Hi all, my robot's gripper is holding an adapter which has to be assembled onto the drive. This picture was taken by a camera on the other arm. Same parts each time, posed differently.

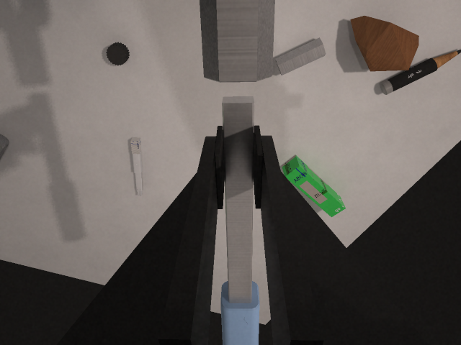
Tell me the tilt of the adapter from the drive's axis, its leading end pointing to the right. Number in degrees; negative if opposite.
0
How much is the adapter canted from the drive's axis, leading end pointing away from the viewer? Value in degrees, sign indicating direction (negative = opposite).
0
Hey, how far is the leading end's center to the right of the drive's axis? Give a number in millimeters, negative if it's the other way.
0
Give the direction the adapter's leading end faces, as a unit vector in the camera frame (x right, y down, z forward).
[0.02, 0.90, 0.43]

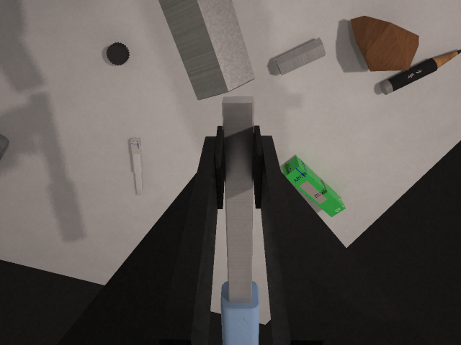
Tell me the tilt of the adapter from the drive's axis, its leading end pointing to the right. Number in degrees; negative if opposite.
18
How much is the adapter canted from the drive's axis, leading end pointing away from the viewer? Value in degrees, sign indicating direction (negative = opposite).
0
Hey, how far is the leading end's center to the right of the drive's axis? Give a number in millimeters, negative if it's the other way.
-4
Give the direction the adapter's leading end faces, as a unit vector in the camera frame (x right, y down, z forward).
[0.33, 0.85, 0.41]

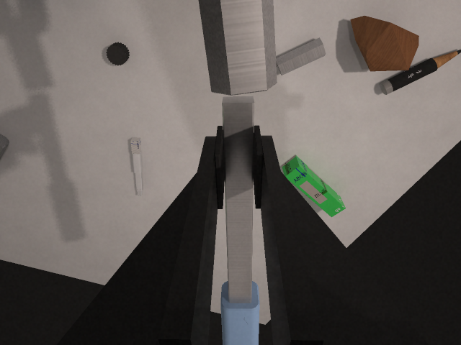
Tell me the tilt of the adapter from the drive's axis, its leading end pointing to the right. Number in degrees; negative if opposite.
5
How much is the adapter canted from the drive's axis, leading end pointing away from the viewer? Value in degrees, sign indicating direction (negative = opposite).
0
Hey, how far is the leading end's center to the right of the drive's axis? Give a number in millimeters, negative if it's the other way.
2
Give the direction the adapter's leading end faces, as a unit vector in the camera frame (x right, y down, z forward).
[0.12, 0.90, 0.43]

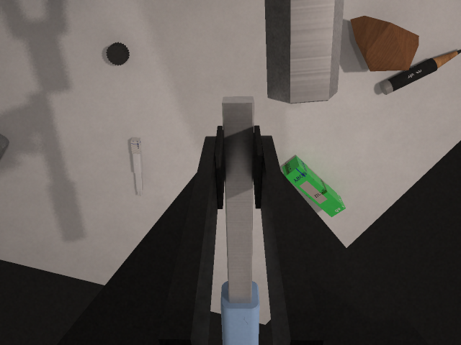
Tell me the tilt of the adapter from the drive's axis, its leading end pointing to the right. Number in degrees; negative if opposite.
4
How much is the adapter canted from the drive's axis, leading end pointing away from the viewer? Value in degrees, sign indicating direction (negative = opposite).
1
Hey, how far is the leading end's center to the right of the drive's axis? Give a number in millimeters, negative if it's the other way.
19
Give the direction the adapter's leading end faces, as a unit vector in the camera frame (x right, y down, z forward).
[0.08, 0.90, 0.44]

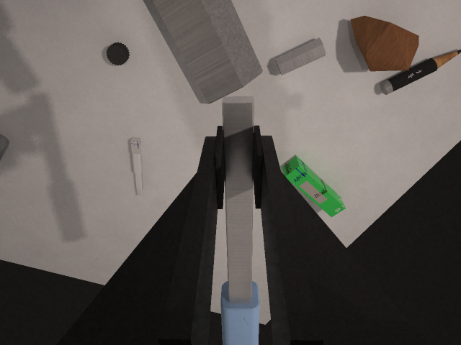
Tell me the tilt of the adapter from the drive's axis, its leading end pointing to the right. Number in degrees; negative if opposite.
26
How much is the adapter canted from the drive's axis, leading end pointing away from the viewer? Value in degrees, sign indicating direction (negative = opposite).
-2
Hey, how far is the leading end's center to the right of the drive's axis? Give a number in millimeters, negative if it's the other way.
-2
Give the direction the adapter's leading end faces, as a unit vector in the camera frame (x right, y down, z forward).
[0.46, 0.81, 0.36]

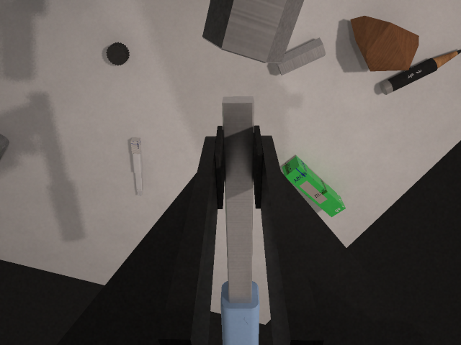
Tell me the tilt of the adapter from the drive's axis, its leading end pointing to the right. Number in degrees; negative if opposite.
-18
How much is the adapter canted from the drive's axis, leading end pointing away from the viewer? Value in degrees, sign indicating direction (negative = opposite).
4
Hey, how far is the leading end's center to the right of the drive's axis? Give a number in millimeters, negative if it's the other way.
1
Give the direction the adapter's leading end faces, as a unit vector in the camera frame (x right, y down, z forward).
[-0.28, 0.83, 0.48]

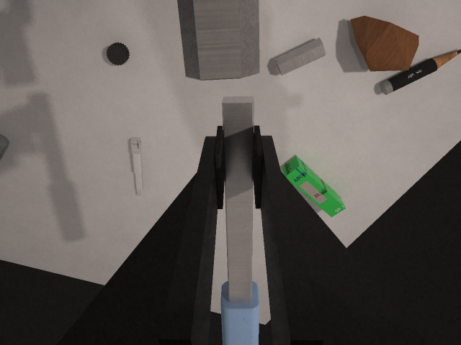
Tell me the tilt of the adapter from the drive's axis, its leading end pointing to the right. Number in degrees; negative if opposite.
2
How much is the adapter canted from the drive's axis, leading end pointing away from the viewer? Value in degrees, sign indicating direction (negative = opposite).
-1
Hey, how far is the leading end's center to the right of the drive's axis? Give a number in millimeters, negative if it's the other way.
-4
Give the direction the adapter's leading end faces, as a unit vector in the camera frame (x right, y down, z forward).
[0.05, 0.91, 0.41]
